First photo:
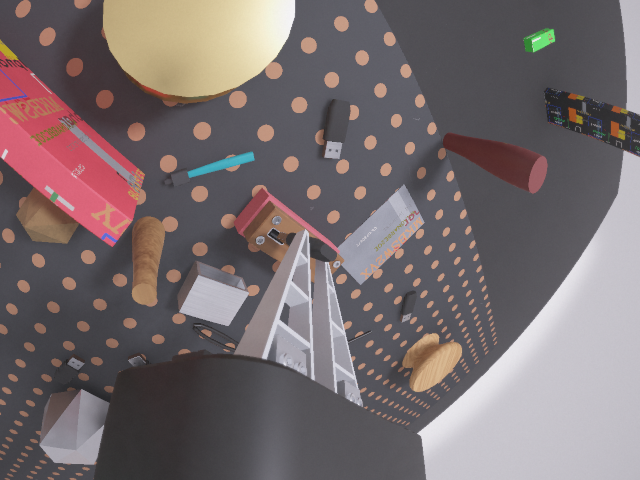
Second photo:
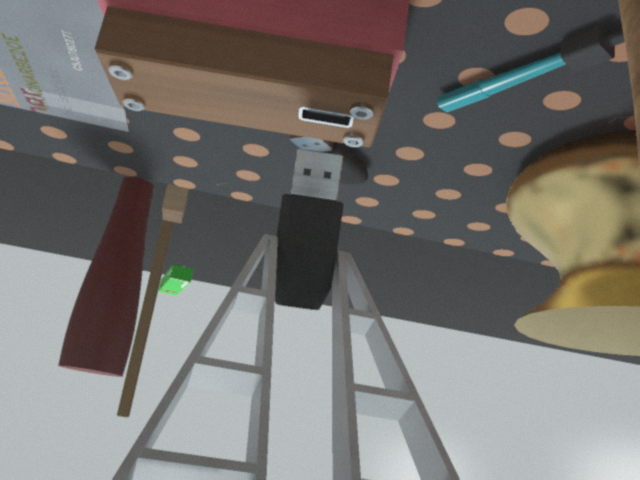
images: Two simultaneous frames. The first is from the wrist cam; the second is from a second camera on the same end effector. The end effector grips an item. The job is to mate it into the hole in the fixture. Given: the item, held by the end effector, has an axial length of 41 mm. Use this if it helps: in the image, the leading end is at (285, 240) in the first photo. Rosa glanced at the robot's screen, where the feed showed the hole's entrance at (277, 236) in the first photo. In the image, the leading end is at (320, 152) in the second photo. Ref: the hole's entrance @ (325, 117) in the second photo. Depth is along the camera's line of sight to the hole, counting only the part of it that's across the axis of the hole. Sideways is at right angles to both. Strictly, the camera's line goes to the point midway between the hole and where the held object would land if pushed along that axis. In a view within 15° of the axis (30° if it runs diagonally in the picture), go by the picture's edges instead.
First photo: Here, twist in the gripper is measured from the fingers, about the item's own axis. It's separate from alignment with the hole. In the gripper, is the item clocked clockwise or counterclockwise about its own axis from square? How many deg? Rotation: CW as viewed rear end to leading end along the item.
Counterclockwise, 9°

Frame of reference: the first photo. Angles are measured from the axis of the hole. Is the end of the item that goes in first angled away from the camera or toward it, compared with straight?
away

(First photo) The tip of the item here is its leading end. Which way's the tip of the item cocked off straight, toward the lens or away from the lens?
Away

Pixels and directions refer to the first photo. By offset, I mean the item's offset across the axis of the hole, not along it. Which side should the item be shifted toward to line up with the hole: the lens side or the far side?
the far side

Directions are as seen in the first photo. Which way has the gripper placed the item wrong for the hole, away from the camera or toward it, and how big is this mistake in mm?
Toward the camera, 1 mm.

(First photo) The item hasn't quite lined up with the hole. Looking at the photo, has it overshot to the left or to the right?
It has overshot to the right.

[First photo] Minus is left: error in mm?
2 mm
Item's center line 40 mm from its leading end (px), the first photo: (328, 252)
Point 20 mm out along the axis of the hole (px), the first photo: (288, 252)
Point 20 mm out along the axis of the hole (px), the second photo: (314, 187)
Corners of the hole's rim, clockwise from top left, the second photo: (302, 108), (351, 116), (348, 126), (301, 118)
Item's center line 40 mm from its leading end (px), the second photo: (298, 303)
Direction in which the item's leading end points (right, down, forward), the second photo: [0.14, -0.99, -0.05]
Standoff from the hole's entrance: 9 mm
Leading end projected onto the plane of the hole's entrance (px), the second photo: (324, 122)
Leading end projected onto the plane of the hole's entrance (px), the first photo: (280, 233)

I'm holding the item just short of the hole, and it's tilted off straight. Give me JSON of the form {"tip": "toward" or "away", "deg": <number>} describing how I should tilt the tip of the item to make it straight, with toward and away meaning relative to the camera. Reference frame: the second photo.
{"tip": "away", "deg": 21}
